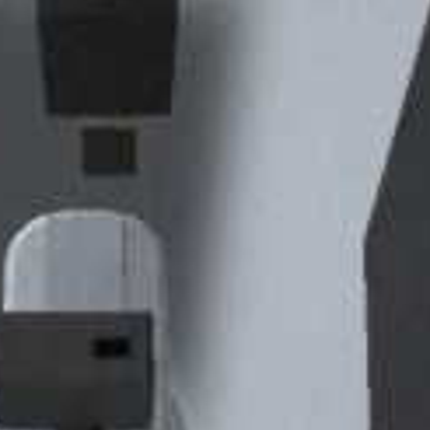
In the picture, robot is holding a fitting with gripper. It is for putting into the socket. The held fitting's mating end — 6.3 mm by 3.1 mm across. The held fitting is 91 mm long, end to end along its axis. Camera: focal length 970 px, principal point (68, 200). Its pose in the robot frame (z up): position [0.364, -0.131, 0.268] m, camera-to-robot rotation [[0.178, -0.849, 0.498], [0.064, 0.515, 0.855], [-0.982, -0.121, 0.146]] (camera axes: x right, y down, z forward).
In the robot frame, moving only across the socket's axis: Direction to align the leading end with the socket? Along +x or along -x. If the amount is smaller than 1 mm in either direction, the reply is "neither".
+x
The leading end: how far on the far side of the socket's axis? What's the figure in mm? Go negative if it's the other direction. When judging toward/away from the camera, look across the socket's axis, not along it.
-2.6
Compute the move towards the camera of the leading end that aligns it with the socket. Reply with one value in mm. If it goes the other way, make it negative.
-2.6
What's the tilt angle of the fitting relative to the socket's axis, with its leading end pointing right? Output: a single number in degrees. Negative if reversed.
0
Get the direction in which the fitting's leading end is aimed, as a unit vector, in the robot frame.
[0.00, 1.00, 0.02]
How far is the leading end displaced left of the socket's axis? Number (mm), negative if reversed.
0.1
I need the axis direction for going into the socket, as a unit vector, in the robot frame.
[0.00, 1.00, 0.02]
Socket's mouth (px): (111, 348)
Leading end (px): (109, 166)
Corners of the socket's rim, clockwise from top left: (91, 338), (131, 337), (132, 358), (91, 358)
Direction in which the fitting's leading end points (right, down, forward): [0.04, 0.51, 0.86]
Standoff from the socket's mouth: 64.1 mm
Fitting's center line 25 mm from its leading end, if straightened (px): (107, 30)
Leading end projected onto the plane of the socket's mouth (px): (111, 361)
